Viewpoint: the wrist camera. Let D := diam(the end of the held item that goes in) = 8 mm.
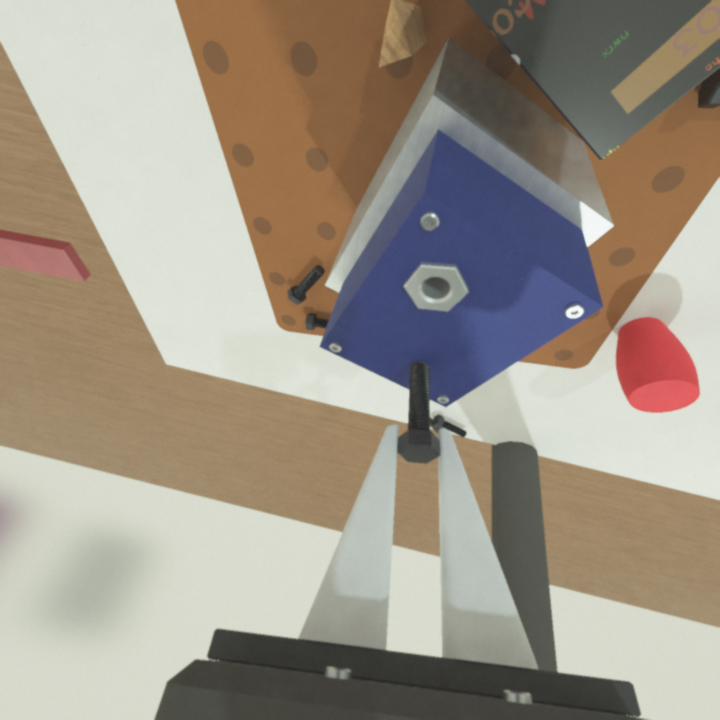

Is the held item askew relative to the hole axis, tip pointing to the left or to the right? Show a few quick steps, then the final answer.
Tip at [419, 367]
30 mm back along its center line: [418, 434]
If it were straight, that would be at [409, 434]
The difference has a component of 8.9 px to the right
At about 2.94 px/mm, that's 8.9 / 2.94 = 3.0 mm
Its back end leans asin(3.0 / 30) = 6° that way, so its tip points to the left
Answer: left
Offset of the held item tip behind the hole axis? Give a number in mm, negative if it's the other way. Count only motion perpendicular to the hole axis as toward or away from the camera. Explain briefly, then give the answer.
Tip at [419, 367], hole at [435, 290]
Gap along the axis ≈ 0.5 mm
Pushed straight in, it lands at [419, 366]
Its miss has a component of 76.4 px away from the viewer
Scale that way ≈ 1.96 px/mm
Offset = 76.4 / 1.96 = 39.0 mm
Answer: 39.0
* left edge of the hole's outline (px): [421, 288]
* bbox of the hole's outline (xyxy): [421, 278, 450, 301]
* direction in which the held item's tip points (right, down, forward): [0.10, -0.77, 0.64]
